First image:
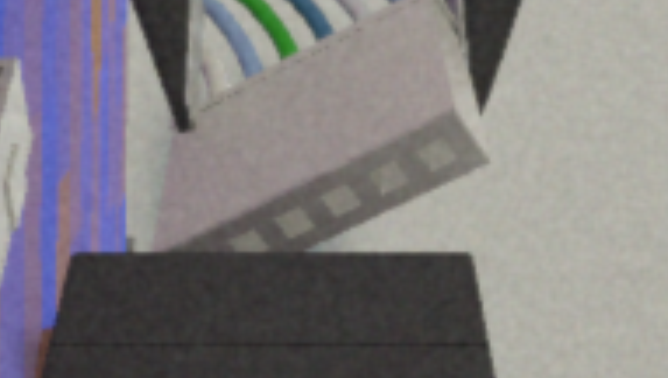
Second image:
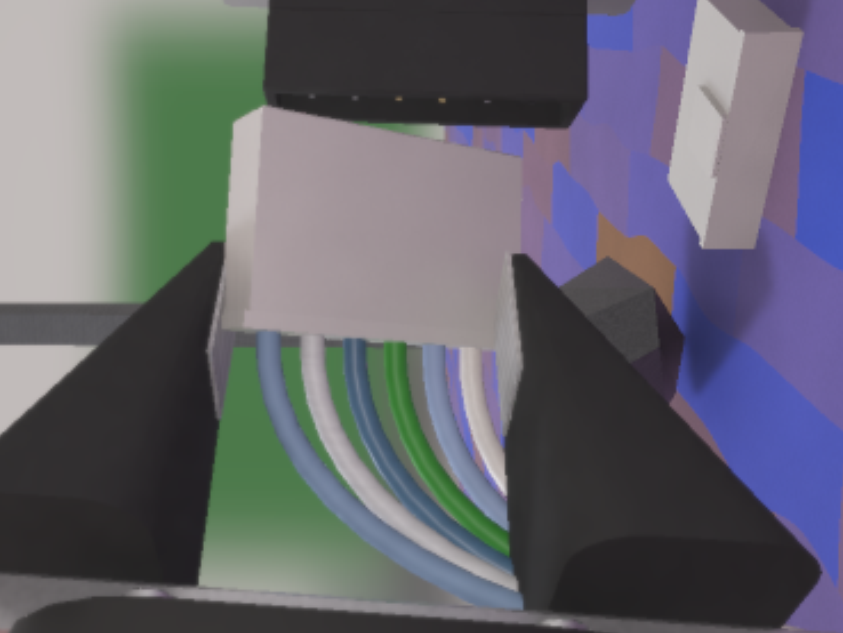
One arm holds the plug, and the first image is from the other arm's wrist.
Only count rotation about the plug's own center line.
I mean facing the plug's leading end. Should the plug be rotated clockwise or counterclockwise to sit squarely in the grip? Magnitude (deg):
clockwise, 31°

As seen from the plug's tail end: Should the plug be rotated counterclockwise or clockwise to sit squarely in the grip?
counterclockwise

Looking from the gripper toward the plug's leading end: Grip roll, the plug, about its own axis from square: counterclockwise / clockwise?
clockwise
